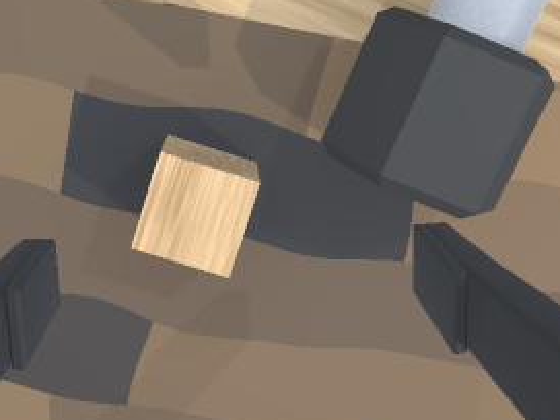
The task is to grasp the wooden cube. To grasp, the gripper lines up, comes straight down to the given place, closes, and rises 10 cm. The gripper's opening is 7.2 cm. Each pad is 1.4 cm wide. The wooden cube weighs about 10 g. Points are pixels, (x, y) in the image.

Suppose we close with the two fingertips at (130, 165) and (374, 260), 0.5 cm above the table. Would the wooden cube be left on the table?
No.
